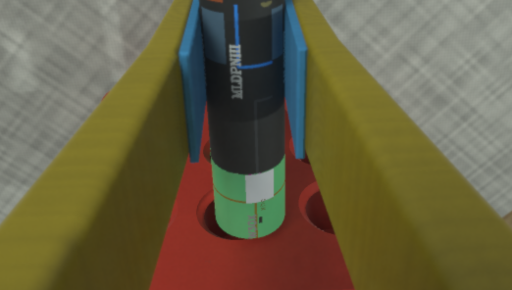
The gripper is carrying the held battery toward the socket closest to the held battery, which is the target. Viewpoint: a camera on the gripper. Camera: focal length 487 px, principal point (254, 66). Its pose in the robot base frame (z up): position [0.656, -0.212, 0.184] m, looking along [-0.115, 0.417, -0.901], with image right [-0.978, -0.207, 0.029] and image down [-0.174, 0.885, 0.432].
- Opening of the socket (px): (238, 208)
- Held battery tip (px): (250, 213)
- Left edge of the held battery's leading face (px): (215, 215)
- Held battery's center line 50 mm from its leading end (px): (243, 38)
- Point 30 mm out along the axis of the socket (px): (233, 114)
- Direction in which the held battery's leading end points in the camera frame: [0.03, 0.90, 0.43]
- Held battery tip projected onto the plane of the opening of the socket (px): (250, 218)
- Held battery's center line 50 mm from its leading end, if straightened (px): (243, 38)
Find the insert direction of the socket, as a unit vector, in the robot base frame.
[-0.23, 0.97, 0.00]
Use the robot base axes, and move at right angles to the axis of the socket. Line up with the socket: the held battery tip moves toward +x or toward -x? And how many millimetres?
+x, 3.1 mm
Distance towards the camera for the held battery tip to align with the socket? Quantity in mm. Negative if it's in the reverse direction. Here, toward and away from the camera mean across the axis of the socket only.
-3.9
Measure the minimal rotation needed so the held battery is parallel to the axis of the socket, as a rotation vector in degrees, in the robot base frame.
[0, 0, 0]
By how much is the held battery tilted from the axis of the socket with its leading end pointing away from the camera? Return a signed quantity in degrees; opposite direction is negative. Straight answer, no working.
0
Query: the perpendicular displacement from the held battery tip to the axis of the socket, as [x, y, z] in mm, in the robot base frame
[3.1, 0.7, -3.8]
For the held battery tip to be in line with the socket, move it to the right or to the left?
Left
